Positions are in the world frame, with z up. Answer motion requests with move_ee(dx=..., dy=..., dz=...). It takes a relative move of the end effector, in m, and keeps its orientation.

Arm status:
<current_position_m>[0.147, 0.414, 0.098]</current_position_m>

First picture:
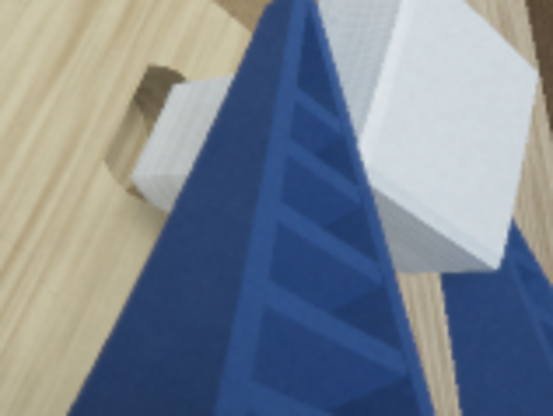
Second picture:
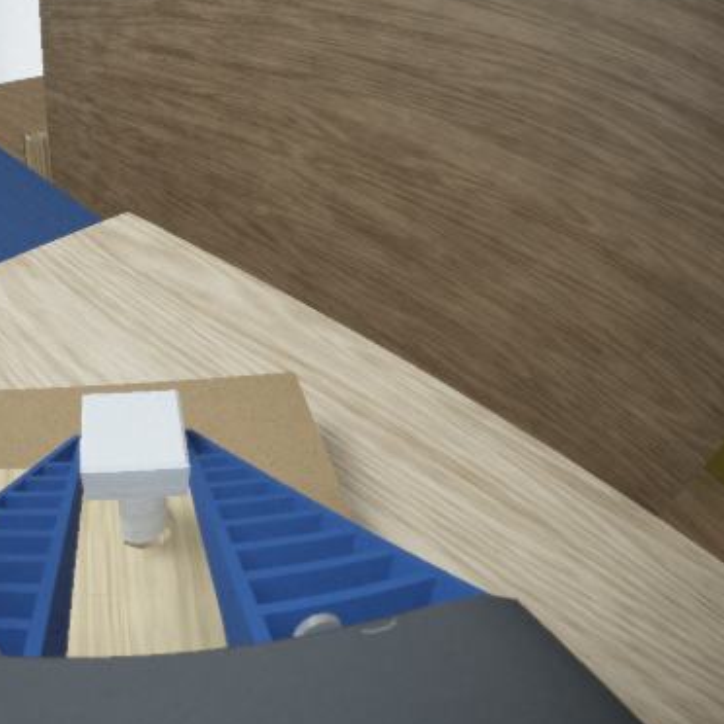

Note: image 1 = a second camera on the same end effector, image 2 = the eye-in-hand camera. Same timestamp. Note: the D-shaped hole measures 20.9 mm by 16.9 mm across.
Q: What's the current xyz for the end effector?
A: [0.147, 0.414, 0.098]
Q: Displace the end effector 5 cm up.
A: move_ee(dx=0.000, dy=0.000, dz=0.050)
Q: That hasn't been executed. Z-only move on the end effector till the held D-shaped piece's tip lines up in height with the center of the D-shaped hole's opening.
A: move_ee(dx=0.000, dy=0.000, dz=-0.009)
